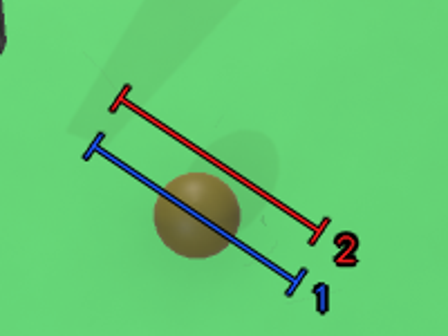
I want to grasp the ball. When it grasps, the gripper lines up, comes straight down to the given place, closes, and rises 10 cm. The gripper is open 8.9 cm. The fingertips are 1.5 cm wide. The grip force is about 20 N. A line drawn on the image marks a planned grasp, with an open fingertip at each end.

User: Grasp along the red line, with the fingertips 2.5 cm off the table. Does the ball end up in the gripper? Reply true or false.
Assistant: false
